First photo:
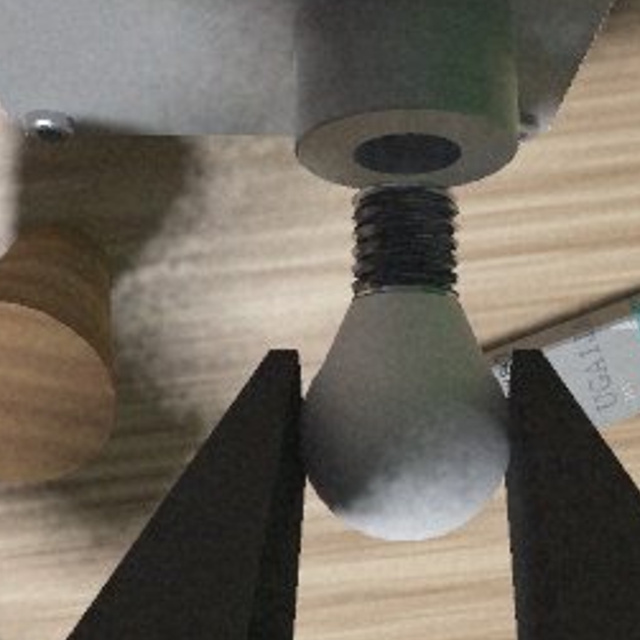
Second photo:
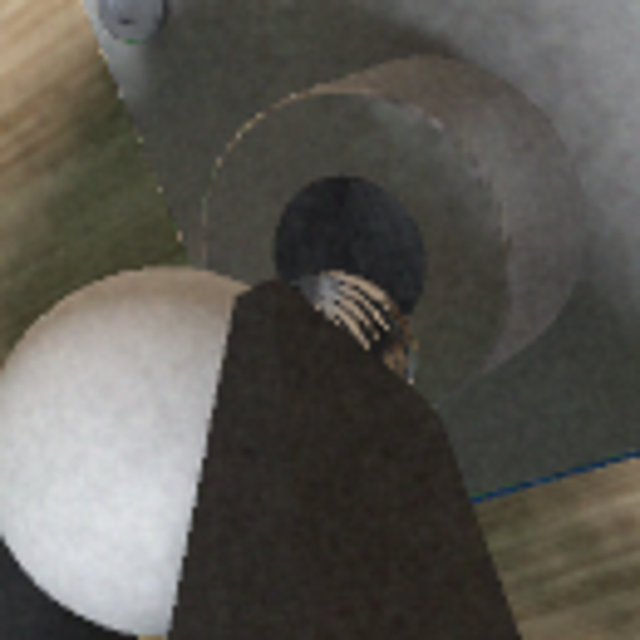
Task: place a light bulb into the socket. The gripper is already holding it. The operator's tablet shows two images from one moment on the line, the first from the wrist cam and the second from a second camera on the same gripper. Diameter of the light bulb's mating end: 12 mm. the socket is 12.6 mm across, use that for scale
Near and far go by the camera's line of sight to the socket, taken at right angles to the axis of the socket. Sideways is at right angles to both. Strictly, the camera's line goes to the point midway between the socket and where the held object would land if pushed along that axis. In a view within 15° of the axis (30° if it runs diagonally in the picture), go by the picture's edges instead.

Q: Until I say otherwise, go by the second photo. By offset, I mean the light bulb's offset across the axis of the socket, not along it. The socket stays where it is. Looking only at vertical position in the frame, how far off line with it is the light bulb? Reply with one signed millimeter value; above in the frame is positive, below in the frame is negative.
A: -5.7 mm
